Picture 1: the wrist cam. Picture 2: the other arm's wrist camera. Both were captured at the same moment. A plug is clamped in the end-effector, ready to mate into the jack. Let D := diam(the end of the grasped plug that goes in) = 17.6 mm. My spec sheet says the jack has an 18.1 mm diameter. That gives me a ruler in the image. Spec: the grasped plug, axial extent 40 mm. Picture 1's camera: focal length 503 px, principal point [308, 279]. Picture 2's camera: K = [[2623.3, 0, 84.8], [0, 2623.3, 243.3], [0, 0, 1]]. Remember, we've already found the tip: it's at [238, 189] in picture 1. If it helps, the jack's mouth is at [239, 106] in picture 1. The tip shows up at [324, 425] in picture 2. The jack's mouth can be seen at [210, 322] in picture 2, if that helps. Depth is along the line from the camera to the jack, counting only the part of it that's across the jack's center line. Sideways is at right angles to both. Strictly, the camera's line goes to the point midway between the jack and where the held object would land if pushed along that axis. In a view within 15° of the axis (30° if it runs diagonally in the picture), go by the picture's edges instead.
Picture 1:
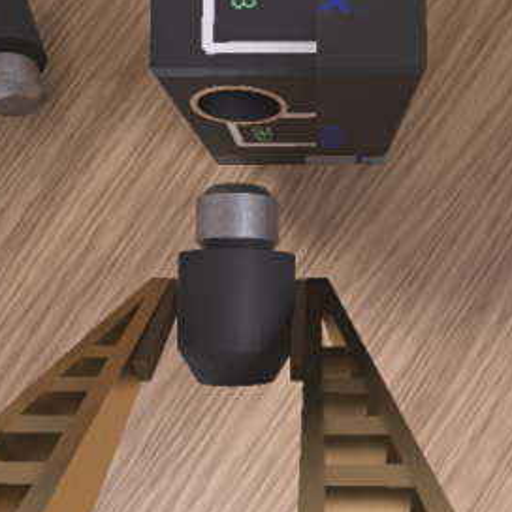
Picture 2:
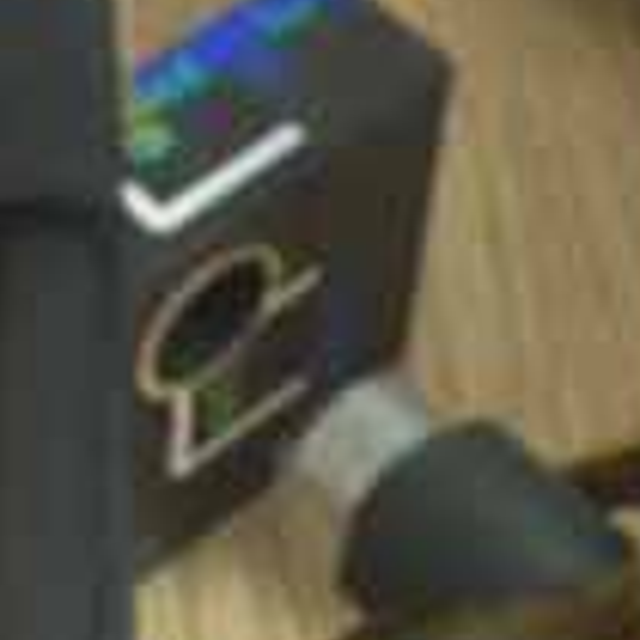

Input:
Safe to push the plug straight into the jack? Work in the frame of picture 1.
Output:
Yes. It's lined up and straight, so slide it straight in.
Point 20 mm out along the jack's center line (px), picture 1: [238, 198]
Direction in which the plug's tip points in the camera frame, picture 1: [0.00, -1.00, 0.05]
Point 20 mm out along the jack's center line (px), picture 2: [338, 436]
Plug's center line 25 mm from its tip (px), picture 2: [496, 578]
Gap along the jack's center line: 18.1 mm
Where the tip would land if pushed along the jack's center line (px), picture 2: [209, 323]
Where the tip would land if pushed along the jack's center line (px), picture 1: [238, 106]
